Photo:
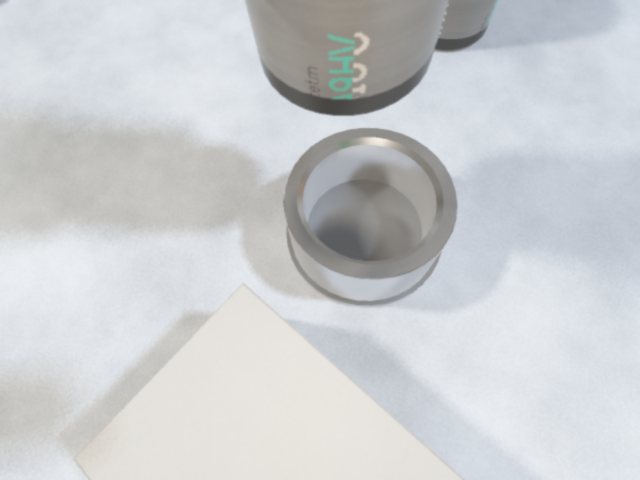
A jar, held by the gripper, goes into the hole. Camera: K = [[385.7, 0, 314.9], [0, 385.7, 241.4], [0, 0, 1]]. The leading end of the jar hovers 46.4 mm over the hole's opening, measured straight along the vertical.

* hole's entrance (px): (369,196)
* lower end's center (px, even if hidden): (345,50)
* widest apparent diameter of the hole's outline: 135 px
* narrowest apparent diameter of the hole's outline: 116 px
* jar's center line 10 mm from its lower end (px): (345,18)
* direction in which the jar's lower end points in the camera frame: [0.06, 0.34, 0.94]
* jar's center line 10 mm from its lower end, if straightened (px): (346,16)
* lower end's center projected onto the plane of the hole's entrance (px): (341,151)

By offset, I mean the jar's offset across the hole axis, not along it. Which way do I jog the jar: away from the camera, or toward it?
toward

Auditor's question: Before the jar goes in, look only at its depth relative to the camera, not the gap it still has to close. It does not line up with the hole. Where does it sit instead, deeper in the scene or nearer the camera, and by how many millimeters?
Deeper in the scene, 19 mm

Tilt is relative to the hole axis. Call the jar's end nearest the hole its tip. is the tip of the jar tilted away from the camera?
yes

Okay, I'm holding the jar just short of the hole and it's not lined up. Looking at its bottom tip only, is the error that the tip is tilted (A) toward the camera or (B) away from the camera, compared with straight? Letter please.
B
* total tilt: 4 degrees
